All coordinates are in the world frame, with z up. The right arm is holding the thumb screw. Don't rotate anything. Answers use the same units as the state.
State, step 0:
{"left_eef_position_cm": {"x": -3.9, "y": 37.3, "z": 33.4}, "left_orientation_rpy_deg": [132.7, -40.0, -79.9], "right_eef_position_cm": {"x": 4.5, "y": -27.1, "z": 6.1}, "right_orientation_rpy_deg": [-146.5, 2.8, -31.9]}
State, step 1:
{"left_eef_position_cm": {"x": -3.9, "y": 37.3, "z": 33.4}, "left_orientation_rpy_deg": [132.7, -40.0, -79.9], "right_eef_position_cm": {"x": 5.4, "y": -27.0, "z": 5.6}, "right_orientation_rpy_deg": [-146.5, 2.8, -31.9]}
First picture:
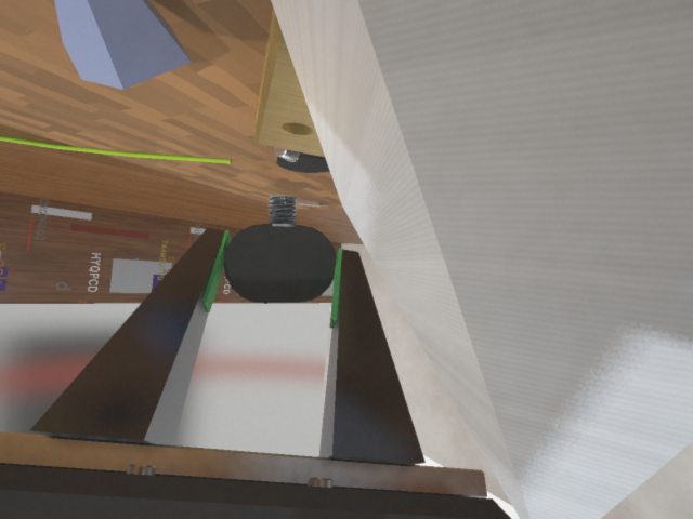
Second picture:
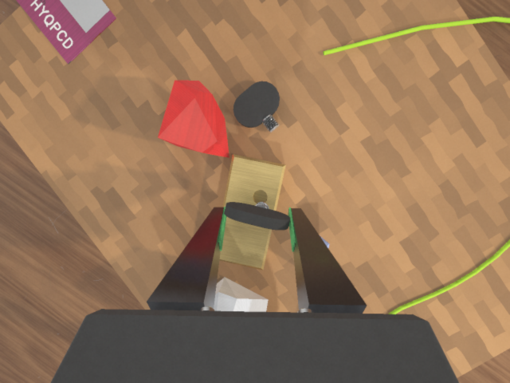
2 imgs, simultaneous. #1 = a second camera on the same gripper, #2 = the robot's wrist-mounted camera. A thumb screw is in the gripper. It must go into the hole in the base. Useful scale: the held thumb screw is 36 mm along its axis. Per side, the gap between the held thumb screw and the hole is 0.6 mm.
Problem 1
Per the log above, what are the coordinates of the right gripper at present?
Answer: {"x": 5.4, "y": -27.0, "z": 5.6}
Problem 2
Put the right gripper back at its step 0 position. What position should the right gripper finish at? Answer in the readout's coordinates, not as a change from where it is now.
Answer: {"x": 4.5, "y": -27.1, "z": 6.1}
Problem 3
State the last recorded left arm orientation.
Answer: [132.7, -40.0, -79.9]
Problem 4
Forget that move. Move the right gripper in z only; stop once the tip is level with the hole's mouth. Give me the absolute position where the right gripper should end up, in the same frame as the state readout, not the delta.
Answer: {"x": 5.4, "y": -27.0, "z": 3.1}
